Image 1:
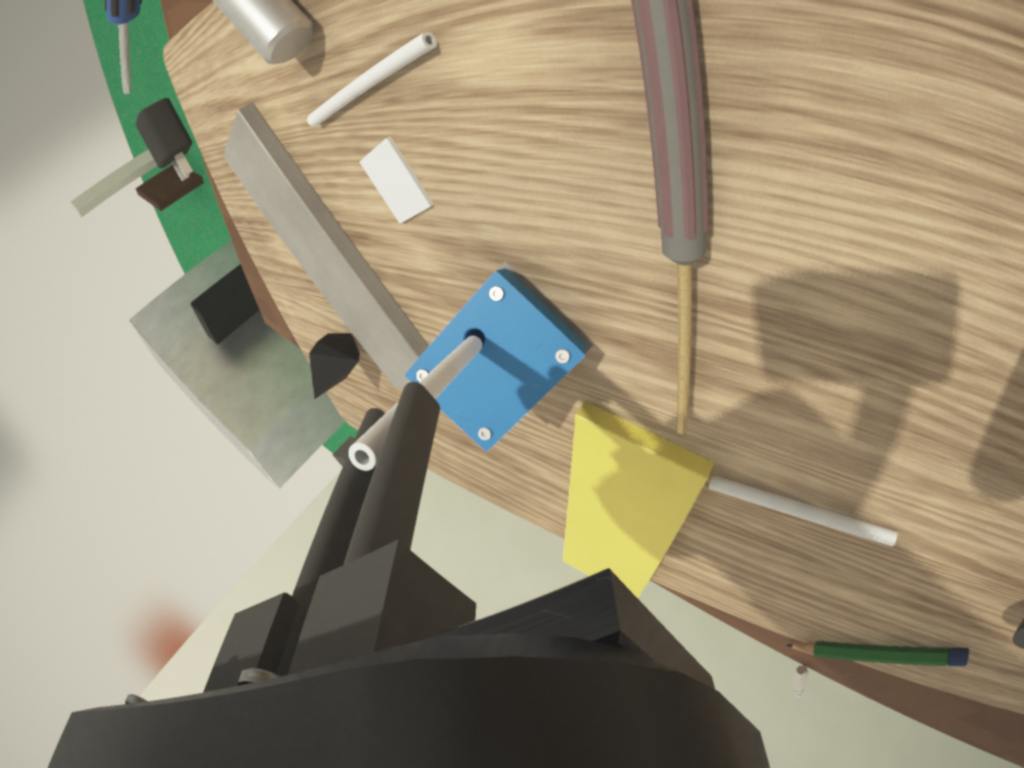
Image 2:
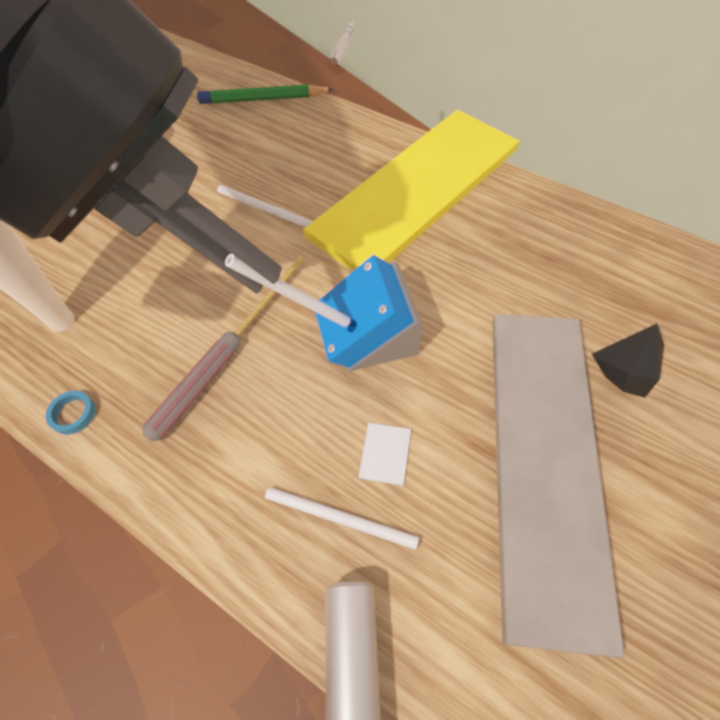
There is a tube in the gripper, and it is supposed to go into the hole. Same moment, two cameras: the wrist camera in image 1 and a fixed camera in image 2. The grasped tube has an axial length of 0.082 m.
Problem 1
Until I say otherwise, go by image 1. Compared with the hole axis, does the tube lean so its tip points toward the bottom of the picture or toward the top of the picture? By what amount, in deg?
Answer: up, 4°

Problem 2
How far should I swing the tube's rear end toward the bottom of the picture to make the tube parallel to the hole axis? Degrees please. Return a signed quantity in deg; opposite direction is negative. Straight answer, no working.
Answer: -4

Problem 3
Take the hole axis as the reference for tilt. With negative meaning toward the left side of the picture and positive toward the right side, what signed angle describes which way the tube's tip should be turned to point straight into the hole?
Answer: -2°

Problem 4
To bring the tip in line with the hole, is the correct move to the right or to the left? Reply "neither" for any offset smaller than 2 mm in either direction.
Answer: neither

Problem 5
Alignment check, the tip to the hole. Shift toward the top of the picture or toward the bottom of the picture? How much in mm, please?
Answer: up, 1.0 mm

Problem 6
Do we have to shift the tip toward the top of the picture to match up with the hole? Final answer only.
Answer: yes
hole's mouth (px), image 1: (474, 339)
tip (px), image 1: (473, 344)
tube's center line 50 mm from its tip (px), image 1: (419, 398)
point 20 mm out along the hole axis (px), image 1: (459, 351)
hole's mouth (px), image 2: (351, 325)
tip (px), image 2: (346, 321)
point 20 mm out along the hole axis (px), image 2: (326, 315)
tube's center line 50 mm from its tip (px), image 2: (281, 287)
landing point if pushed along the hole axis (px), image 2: (351, 323)
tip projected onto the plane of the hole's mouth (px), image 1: (476, 342)
